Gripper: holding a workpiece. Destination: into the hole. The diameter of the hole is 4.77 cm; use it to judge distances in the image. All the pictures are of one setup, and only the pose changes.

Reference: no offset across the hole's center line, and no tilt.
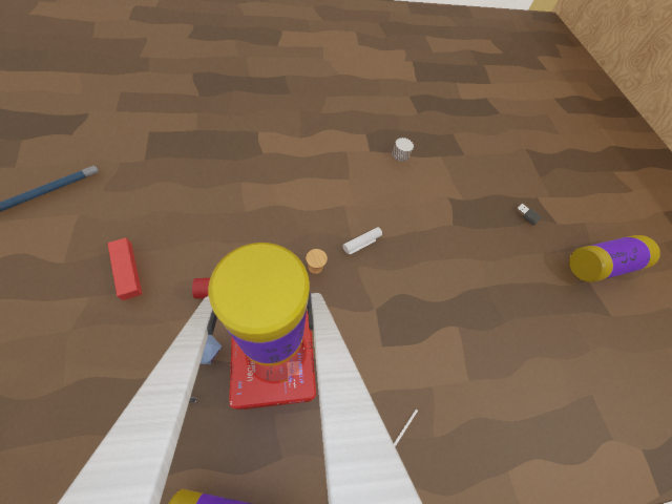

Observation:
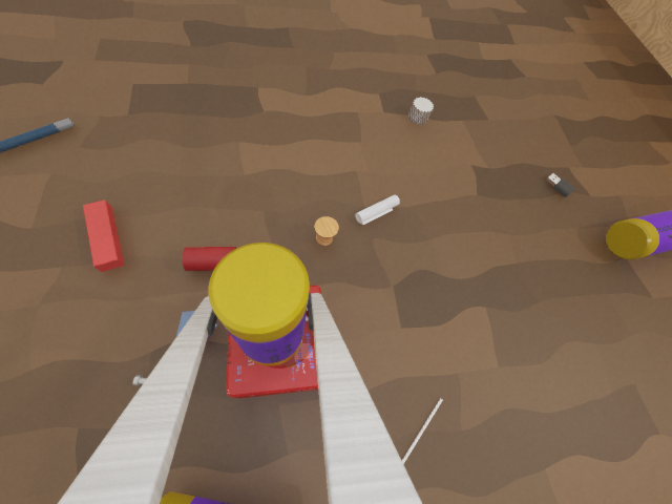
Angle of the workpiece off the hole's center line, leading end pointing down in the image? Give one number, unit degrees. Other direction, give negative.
+2
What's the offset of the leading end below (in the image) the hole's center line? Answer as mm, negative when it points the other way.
+5
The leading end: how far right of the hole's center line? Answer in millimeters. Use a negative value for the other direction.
-6
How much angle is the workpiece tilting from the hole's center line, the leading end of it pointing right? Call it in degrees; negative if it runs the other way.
+1
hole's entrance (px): (281, 330)
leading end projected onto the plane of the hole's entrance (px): (272, 336)

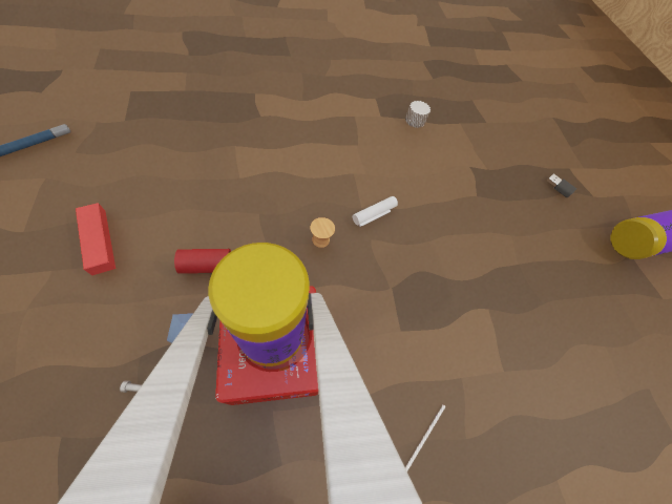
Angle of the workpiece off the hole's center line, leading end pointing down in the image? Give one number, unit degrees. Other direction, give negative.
0
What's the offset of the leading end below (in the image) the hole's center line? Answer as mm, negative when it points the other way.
+2
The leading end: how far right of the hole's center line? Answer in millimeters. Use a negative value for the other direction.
-2
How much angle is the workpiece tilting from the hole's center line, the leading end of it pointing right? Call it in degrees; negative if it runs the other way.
0
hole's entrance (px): (274, 332)
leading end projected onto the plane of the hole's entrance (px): (272, 335)

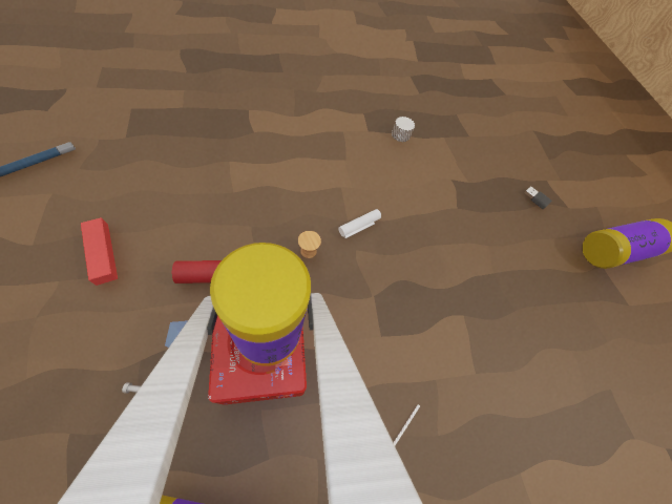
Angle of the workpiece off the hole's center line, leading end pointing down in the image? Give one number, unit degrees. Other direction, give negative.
0
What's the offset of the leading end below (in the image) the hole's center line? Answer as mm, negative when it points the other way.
+3
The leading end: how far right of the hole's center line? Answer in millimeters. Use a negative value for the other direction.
+7
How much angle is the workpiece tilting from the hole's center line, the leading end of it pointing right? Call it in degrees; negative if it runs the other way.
-2
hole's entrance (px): (262, 339)
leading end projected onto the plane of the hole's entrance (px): (271, 342)

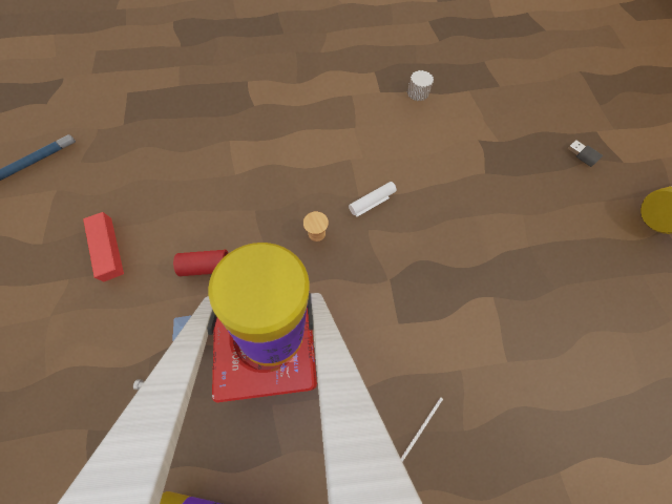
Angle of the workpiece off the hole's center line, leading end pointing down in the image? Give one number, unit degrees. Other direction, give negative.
+5
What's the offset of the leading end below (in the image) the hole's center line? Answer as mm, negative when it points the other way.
+1
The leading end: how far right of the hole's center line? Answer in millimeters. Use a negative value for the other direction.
+6
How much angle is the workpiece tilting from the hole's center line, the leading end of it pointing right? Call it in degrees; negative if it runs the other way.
-6
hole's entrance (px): (266, 334)
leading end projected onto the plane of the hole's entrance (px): (274, 336)

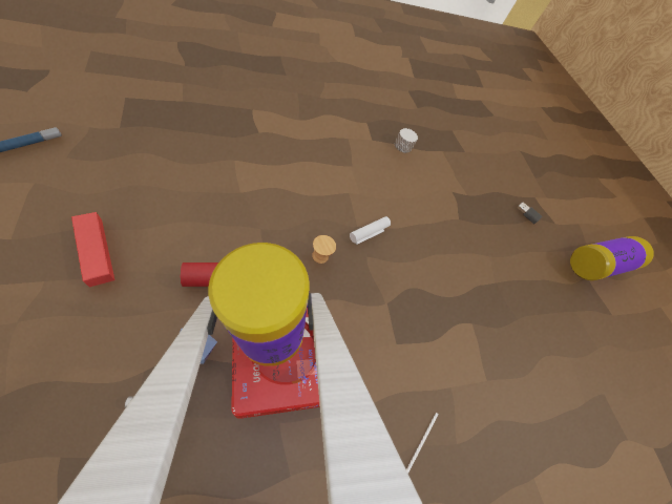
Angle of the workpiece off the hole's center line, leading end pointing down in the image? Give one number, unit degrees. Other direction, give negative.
-2
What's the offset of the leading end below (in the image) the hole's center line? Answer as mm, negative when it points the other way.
-4
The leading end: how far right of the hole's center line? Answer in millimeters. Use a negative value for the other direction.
-12
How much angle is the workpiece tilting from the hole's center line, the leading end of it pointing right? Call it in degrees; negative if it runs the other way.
+6
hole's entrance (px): (286, 346)
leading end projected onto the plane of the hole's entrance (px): (271, 339)

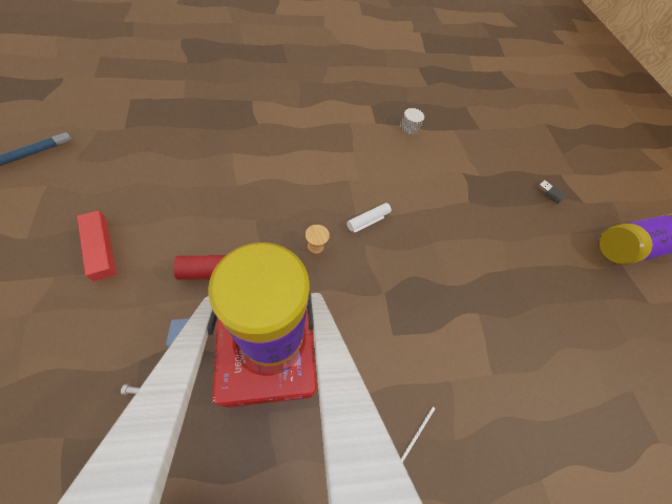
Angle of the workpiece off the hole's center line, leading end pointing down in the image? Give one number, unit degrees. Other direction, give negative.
0
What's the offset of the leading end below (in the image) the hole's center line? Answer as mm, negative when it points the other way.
0
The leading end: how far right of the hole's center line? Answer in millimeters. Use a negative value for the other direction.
+2
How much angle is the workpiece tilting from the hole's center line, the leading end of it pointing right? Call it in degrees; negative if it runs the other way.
0
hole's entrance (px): (269, 337)
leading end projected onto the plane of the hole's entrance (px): (273, 338)

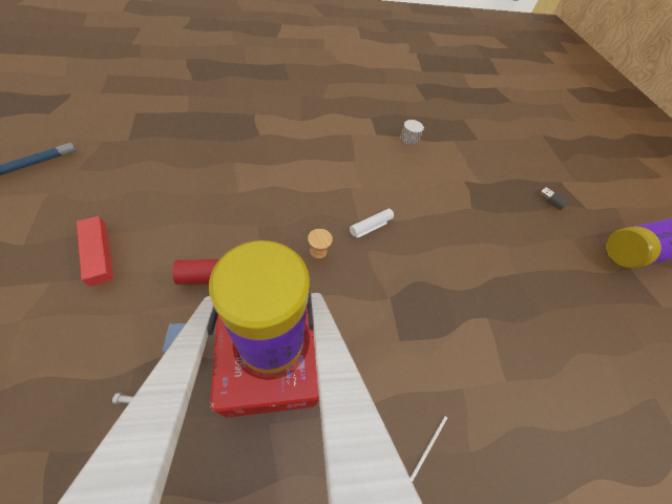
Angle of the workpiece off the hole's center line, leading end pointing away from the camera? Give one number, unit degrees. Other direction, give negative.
0
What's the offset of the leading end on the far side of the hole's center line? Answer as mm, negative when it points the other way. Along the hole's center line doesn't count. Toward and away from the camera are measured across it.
-2
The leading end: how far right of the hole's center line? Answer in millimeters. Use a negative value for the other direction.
0
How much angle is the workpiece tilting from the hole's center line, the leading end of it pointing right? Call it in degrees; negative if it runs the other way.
0
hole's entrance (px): (271, 339)
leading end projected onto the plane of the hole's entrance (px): (271, 342)
